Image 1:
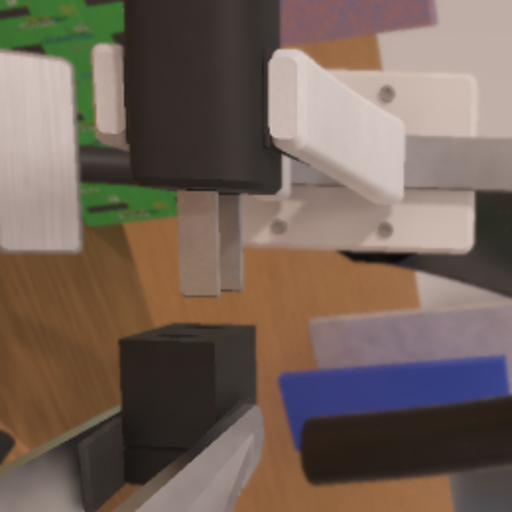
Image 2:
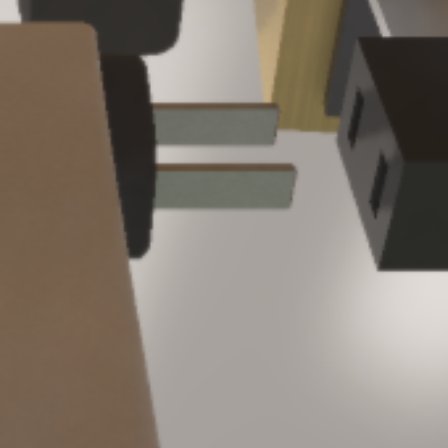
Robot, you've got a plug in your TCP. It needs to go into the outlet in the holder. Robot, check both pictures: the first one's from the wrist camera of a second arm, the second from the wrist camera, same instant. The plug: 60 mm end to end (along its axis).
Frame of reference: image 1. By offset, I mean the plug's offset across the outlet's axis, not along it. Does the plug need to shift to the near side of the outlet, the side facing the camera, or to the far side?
far
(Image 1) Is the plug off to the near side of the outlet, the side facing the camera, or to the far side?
near
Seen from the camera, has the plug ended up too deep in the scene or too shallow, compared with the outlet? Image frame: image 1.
Too shallow
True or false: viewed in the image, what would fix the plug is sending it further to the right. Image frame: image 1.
False
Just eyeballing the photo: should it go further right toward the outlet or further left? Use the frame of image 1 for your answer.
It should go further left.
